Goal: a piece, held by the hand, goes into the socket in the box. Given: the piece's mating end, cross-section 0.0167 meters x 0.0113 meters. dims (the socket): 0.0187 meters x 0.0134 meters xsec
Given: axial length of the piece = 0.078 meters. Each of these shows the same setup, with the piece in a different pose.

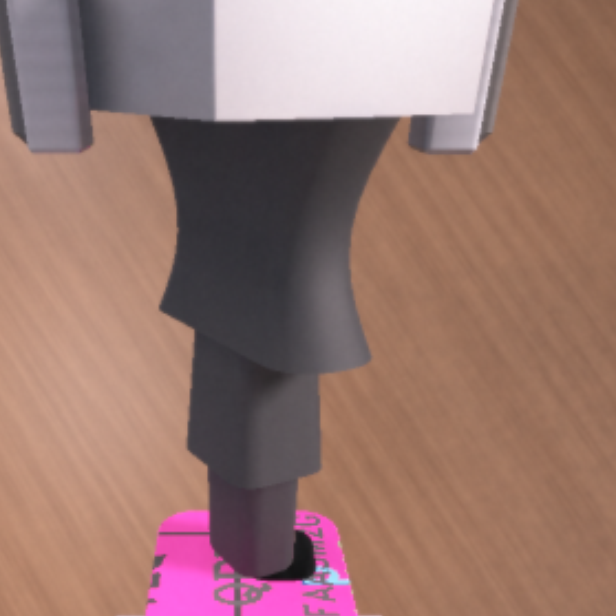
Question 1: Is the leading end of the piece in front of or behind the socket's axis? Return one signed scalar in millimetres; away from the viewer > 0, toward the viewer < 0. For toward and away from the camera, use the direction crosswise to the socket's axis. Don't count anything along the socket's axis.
-0.5
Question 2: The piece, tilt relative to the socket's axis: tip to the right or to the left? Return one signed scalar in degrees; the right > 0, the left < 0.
0
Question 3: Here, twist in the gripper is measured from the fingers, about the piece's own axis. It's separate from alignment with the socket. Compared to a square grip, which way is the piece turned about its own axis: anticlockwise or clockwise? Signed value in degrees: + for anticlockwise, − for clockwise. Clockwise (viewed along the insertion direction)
29
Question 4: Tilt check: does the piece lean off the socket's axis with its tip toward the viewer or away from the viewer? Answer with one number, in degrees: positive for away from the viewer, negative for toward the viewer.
0
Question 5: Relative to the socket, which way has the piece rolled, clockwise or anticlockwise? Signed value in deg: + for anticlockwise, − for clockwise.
29
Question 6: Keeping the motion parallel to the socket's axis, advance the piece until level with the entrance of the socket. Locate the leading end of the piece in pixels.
(250, 554)

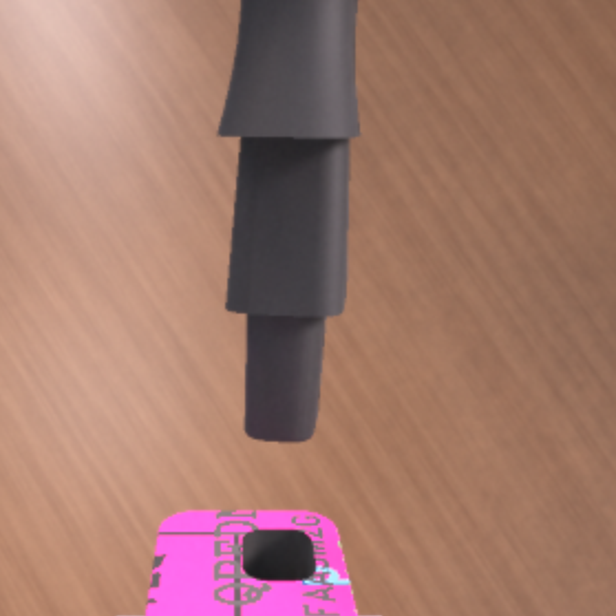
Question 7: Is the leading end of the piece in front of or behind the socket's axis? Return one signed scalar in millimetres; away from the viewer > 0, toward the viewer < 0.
2.9
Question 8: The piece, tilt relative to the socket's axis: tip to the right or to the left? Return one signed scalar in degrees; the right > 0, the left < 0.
0
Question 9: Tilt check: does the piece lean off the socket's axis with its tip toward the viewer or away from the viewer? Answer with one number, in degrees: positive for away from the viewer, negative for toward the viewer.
-3
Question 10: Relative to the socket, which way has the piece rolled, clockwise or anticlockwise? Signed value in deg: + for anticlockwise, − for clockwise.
-10
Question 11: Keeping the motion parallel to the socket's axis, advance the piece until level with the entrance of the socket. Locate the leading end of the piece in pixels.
(275, 545)

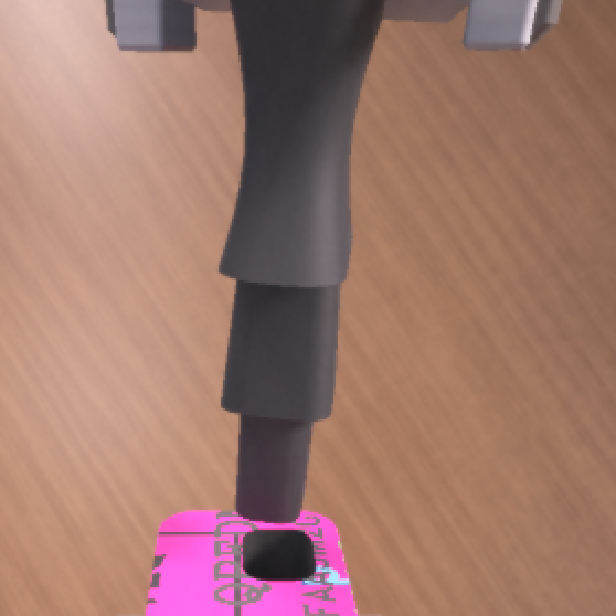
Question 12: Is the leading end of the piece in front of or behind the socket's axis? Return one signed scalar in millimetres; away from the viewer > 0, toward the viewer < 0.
0.6
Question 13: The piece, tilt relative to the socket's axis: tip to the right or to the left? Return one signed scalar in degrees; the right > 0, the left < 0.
-3
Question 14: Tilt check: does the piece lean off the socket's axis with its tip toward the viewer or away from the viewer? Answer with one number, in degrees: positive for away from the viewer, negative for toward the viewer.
0
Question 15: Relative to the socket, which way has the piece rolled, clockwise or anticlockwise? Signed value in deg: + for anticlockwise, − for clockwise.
-9
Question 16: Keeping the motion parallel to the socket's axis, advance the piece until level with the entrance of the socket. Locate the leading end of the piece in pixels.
(268, 551)

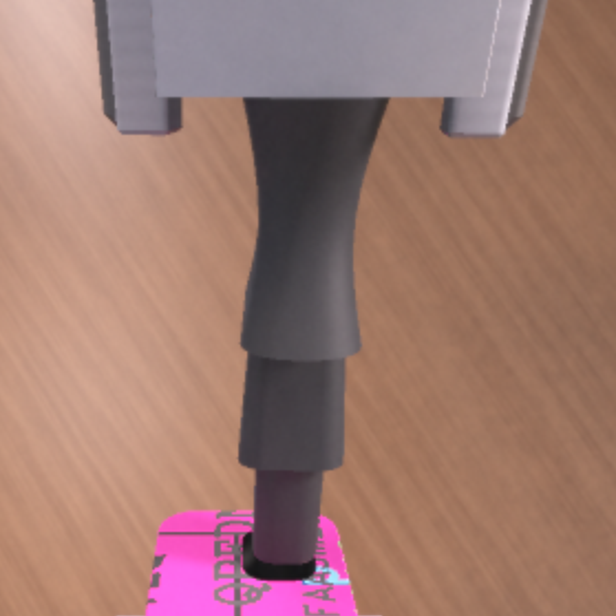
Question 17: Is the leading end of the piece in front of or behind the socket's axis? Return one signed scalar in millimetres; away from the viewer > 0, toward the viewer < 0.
1.4
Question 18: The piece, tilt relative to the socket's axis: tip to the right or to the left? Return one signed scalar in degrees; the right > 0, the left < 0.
0
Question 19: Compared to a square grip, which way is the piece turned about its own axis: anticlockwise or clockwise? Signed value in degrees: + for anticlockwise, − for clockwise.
5
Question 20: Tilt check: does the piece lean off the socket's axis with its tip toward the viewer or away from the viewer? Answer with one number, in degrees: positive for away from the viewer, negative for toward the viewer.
0
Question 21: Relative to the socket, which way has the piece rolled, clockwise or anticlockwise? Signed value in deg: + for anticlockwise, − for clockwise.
-2
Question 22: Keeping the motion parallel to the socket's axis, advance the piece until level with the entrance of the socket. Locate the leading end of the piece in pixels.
(283, 549)
